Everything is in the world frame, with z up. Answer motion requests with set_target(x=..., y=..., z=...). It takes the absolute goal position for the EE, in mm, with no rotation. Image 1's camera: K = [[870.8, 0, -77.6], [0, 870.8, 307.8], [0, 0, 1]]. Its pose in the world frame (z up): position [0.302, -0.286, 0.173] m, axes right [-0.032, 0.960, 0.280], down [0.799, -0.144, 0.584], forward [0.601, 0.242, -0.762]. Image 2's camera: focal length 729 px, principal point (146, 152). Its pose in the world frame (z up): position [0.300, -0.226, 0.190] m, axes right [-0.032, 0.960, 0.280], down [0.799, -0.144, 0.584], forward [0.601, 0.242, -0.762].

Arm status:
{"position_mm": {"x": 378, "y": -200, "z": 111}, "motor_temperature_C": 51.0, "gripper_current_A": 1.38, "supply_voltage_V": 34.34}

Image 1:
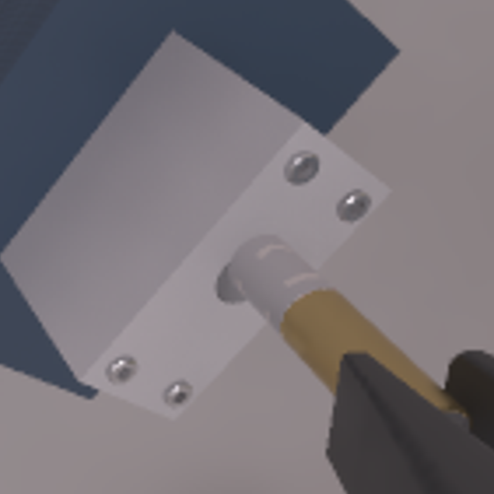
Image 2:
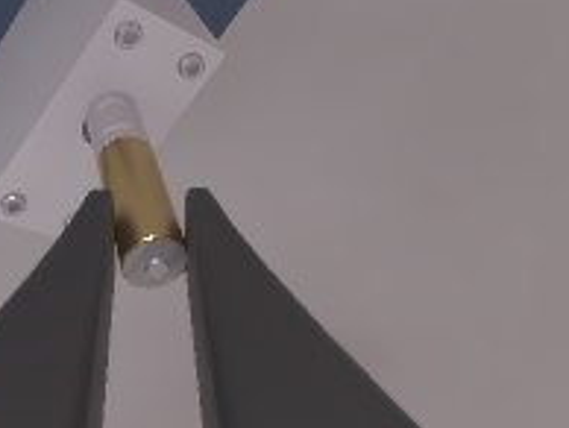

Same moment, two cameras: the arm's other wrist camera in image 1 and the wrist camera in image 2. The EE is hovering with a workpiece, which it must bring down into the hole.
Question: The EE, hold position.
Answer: set_target(x=378, y=-200, z=111)

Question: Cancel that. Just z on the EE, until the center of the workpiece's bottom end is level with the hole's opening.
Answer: set_target(x=378, y=-200, z=110)
